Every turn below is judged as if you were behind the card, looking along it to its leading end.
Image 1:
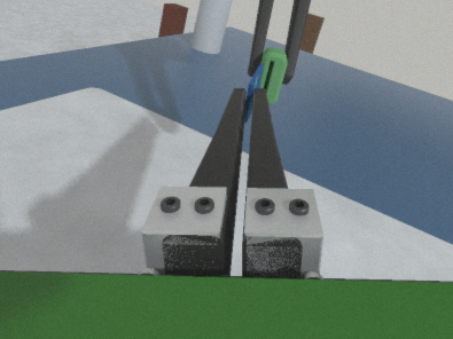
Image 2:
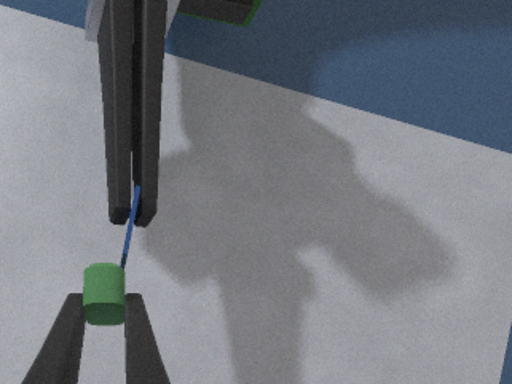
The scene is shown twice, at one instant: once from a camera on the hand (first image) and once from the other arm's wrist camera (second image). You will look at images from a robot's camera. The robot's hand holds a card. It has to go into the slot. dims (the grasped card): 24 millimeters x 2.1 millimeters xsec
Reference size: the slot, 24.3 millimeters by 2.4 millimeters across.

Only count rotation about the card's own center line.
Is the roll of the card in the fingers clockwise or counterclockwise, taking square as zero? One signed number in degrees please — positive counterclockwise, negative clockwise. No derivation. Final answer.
-8

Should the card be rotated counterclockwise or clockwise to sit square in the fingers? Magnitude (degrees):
counterclockwise, 8°
